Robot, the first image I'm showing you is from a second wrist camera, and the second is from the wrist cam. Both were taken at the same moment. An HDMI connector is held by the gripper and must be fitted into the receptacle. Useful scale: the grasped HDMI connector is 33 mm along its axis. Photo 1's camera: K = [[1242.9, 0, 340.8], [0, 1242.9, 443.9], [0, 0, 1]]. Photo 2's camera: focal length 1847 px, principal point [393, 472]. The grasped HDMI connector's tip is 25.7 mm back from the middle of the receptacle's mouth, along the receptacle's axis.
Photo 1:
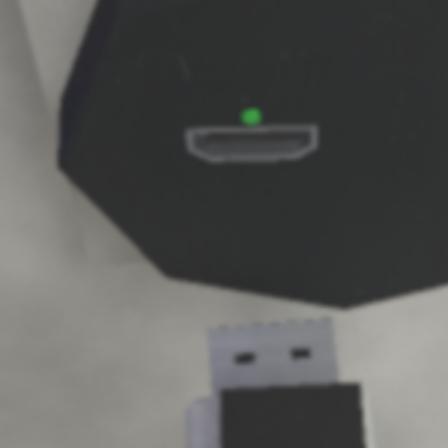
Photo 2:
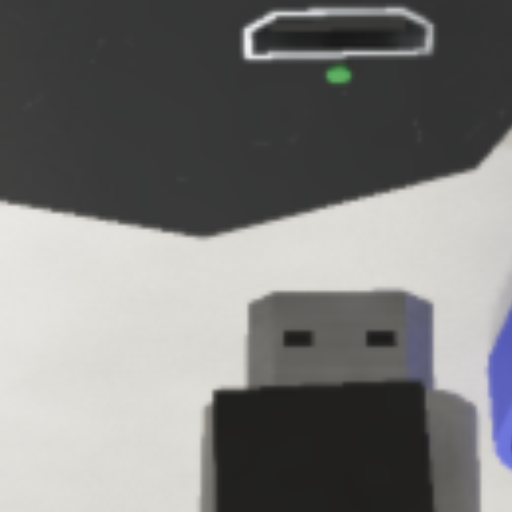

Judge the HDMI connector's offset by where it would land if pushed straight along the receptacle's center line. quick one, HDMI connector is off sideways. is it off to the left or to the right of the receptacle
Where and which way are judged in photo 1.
to the right
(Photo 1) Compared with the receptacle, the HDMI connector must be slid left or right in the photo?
Left
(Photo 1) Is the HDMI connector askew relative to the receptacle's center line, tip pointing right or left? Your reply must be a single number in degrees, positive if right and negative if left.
-2.7
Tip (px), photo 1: [270, 332]
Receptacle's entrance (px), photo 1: [252, 143]
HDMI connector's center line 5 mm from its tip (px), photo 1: [274, 371]
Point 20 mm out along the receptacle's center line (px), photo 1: [258, 286]
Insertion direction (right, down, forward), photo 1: [-0.06, -0.91, 0.41]
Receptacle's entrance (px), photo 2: [339, 33]
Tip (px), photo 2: [340, 303]
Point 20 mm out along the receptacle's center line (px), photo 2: [351, 242]
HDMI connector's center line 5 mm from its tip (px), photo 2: [340, 361]
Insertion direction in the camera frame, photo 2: [-0.06, -0.91, 0.41]
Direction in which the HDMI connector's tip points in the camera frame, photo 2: [-0.01, -0.91, 0.41]
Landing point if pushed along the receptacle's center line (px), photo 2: [324, 28]
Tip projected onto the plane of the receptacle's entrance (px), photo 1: [262, 146]
